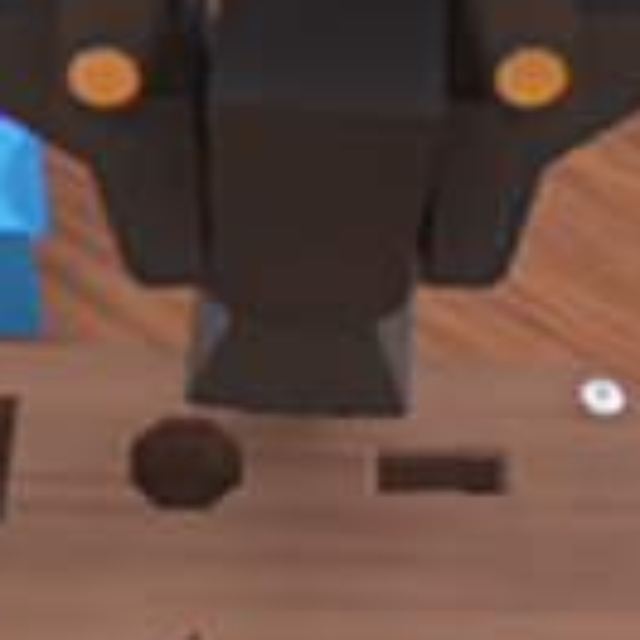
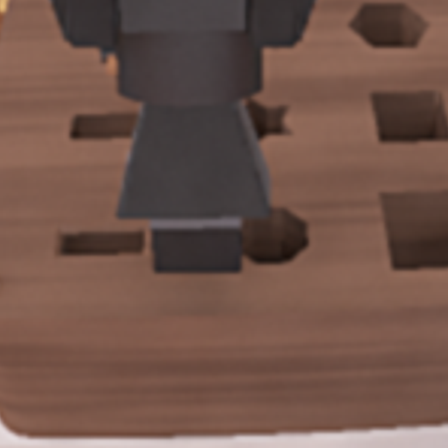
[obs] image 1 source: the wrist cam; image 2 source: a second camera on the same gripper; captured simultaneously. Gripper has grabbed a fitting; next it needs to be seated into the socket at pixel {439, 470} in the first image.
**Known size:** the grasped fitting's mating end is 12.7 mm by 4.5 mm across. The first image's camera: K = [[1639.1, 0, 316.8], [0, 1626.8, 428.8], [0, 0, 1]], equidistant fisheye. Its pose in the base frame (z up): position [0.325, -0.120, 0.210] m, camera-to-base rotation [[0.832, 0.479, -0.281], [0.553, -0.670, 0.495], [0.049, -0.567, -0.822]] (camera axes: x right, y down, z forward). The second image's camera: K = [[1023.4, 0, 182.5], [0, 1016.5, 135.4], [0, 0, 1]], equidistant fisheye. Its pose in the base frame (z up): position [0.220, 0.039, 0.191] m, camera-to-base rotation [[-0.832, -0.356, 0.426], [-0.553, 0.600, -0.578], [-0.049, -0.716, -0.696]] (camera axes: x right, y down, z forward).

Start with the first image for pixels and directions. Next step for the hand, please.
Tilt the fitting's rear end 15° further from the camera, pivoting on its leading end. Move the fitting 15.5 mm to the right and 5.3 mm nearer to the camera. Then slide it straight in.
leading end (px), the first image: x=295, y=395
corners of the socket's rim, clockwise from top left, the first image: x=375, y=449, x=500, y=452, x=503, y=491, x=375, y=488
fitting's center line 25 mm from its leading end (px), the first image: x=304, y=294
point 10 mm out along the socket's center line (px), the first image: x=450, y=413
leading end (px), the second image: x=198, y=264
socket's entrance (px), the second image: x=102, y=240
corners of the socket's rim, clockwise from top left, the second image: x=61, y=229, x=144, y=227, x=143, y=251, x=59, y=253
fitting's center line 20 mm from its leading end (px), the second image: x=192, y=146
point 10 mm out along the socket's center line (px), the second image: x=94, y=196
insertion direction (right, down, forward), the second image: [0.05, 0.72, 0.70]
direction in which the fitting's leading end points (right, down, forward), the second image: [0.05, 0.87, 0.49]
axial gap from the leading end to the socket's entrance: 2.2 mm
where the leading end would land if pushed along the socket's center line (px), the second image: x=198, y=274
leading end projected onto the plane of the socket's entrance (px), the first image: x=294, y=408

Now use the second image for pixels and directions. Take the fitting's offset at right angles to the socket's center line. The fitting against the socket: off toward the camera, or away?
toward the camera

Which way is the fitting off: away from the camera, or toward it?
toward
